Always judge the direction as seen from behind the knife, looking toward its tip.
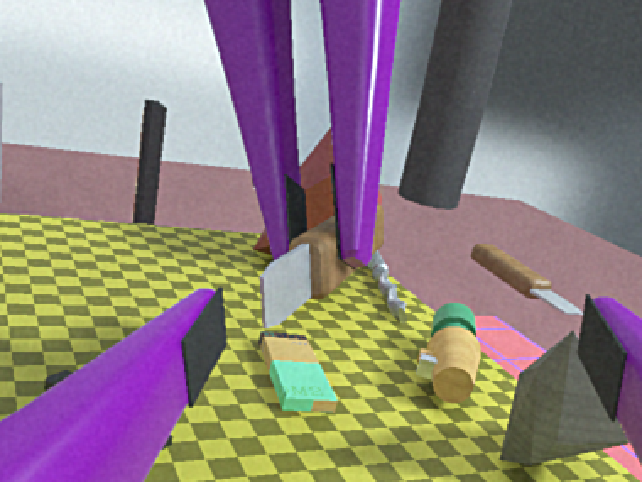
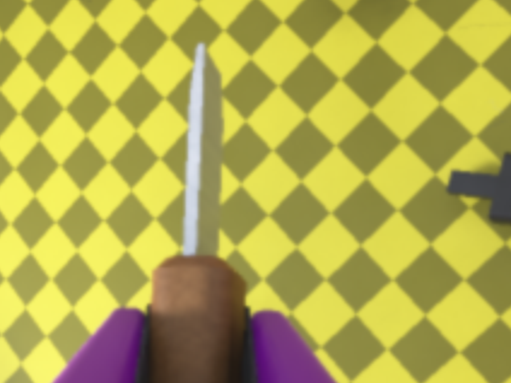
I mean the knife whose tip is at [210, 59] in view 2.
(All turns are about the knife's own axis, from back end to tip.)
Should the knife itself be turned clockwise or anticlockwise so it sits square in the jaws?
Clockwise

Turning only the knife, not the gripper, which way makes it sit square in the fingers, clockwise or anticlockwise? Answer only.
Clockwise
